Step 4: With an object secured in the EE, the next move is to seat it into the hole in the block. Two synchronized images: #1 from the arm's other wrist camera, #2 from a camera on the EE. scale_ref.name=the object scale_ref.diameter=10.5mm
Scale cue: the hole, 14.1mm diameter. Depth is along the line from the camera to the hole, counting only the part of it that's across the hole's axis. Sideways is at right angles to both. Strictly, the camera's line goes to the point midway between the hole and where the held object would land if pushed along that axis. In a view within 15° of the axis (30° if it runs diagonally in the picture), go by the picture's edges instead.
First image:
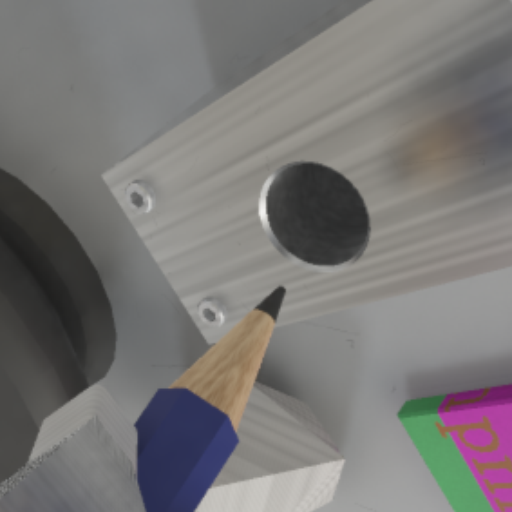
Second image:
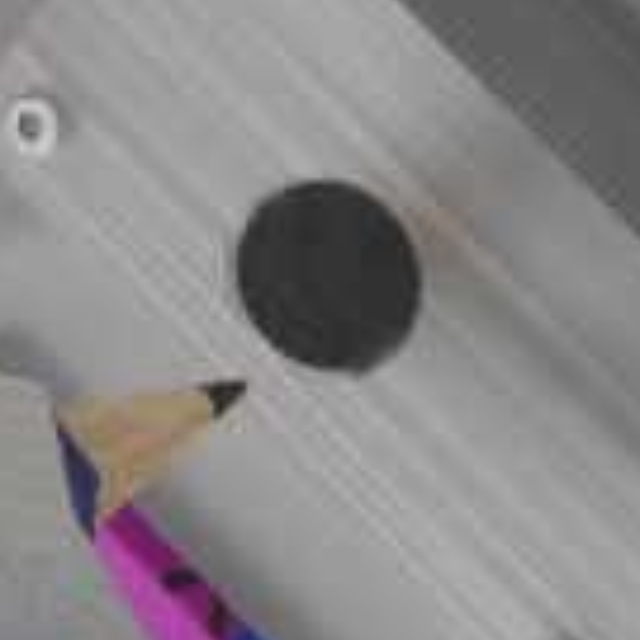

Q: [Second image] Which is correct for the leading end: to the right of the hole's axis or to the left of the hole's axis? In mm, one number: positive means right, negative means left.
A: 1.1
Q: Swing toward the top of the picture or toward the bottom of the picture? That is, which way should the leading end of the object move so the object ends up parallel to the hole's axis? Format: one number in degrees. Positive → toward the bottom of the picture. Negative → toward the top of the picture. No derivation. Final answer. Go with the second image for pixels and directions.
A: 5
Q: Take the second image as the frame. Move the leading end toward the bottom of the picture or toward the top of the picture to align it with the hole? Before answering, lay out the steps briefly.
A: Leading end at (242, 385), hole at (321, 280)
Gap along the axis ≈ 14.0 mm
Pushed straight in, it lands at (330, 327)
Its miss has a component of 45.0 px toward the bottom of the picture
Scale that way ≈ 13.16 px/mm
Offset = 45.0 / 13.16 = 3.4 mm
So: up
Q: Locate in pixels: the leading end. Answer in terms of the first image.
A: (282, 288)
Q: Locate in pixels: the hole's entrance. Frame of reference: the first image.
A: (312, 219)
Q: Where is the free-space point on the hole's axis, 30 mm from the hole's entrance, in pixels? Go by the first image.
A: (177, 360)
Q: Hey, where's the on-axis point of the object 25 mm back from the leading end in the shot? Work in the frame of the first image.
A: (166, 463)
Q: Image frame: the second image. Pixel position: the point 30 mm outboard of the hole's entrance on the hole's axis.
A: (111, 408)
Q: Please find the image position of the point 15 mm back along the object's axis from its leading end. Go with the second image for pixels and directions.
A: (83, 460)
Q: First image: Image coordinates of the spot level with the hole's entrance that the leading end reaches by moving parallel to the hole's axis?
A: (339, 226)
